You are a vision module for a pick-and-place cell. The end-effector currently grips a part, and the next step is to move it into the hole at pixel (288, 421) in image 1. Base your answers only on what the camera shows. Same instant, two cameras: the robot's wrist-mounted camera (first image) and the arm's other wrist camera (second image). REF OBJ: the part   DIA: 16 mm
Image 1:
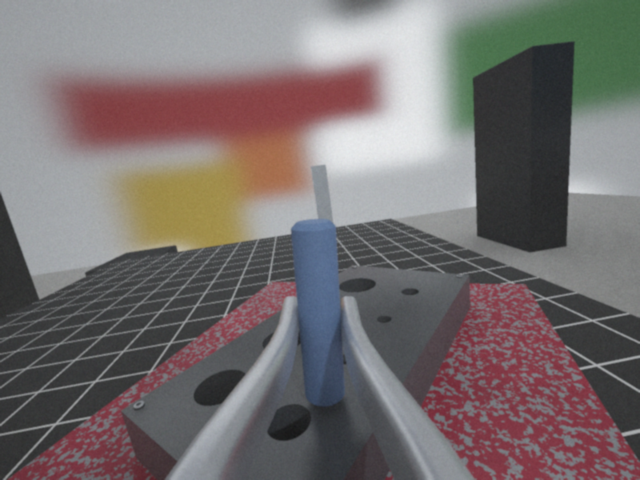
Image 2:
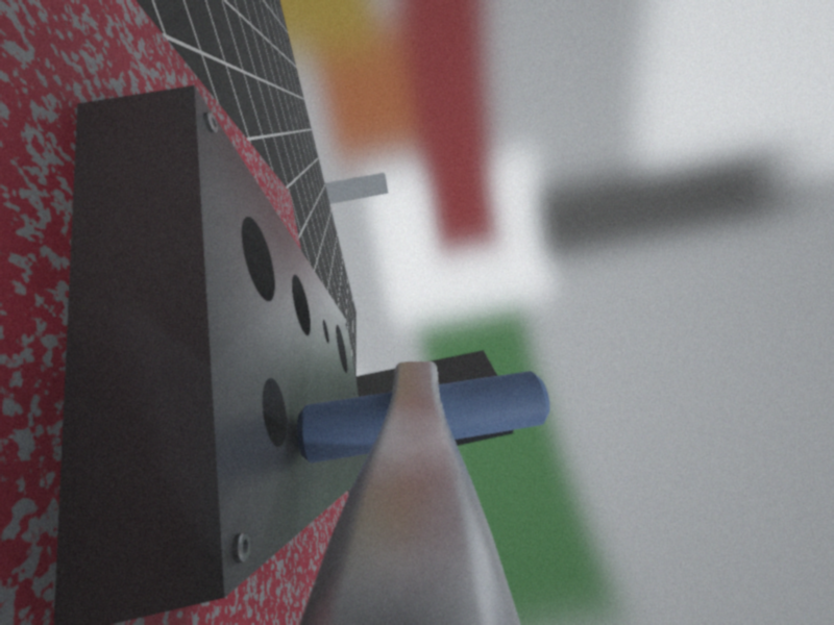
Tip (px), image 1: [325, 395]
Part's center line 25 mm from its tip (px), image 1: [321, 339]
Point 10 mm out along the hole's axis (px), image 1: [284, 398]
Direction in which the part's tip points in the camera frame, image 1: [0.07, 0.98, 0.20]
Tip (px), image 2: [302, 434]
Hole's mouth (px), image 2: [275, 411]
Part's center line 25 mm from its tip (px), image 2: [389, 420]
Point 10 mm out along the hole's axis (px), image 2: [315, 403]
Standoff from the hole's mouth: 0.16 cm
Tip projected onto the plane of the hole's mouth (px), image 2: [296, 435]
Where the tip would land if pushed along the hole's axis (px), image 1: [325, 399]
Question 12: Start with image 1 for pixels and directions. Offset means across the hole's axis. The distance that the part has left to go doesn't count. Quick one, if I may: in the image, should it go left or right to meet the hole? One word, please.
left
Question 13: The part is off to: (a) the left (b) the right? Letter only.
b
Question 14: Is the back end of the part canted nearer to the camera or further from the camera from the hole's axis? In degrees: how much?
0 deg
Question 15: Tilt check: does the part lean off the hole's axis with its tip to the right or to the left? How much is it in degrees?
4 deg left
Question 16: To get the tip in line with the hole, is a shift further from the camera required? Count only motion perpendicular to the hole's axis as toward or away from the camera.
No
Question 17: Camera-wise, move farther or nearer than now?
Nearer
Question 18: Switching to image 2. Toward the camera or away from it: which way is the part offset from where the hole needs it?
Away
